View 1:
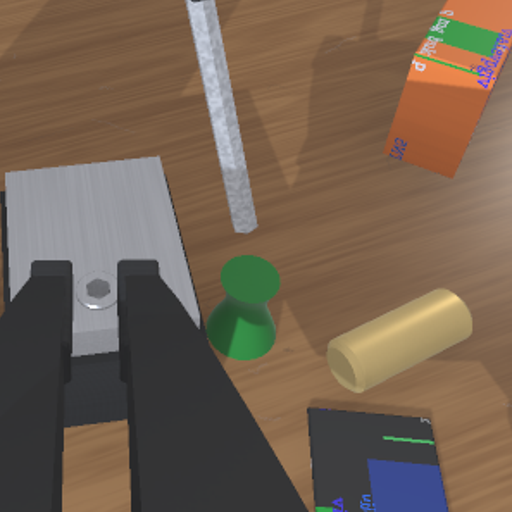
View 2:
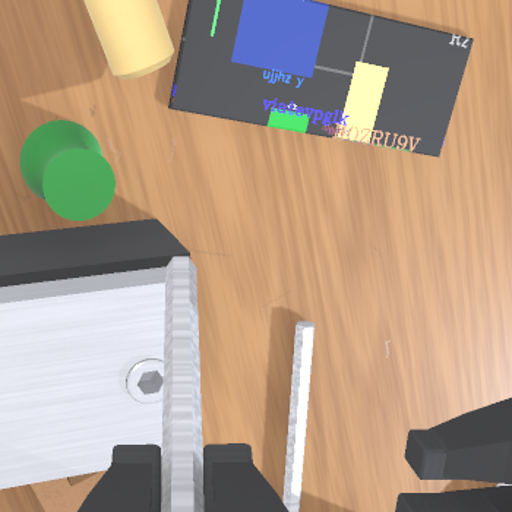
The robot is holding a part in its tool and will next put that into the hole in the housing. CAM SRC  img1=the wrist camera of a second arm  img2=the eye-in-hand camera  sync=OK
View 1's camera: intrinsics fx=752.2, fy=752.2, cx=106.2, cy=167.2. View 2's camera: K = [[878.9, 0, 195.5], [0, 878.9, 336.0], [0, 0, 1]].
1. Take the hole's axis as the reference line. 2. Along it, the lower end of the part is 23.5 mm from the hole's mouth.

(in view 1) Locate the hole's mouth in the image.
[98, 288]
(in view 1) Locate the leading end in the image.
[245, 227]
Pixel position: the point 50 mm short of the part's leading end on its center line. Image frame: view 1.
[210, 53]
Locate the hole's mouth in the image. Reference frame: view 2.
[150, 382]
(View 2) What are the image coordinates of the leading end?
[181, 267]
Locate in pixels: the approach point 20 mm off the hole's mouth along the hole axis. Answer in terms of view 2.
[170, 417]
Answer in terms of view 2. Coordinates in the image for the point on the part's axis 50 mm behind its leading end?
[182, 410]
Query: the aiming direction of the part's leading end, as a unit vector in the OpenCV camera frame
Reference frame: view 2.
[-0.02, -0.57, 0.82]
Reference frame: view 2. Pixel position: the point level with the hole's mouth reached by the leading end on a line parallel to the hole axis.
[155, 238]
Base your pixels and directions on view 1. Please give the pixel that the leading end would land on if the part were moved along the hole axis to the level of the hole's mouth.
[236, 281]
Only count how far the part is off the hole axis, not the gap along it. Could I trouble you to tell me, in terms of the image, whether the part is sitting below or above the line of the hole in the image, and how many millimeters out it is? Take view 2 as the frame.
Above, 39.4 mm
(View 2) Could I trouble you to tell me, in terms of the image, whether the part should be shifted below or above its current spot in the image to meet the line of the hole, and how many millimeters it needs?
Below, 39.4 mm
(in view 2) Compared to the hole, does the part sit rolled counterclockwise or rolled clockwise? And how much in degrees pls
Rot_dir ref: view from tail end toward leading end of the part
0 degrees
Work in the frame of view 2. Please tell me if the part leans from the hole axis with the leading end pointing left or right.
Right
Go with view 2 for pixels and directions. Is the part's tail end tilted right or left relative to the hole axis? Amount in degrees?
Left, 15 degrees
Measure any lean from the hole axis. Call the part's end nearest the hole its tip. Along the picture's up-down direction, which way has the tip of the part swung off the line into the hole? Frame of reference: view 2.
Upward
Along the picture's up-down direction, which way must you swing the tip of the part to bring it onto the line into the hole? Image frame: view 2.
Downward
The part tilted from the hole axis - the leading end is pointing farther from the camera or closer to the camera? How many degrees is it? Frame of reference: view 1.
Closer, 13 degrees
